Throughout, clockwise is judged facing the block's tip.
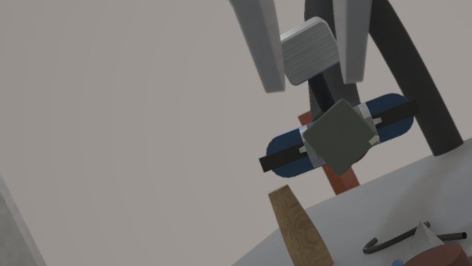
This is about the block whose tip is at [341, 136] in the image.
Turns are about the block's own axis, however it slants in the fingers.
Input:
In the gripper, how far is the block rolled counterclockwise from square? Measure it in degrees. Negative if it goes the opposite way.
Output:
21

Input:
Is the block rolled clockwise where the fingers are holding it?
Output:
no
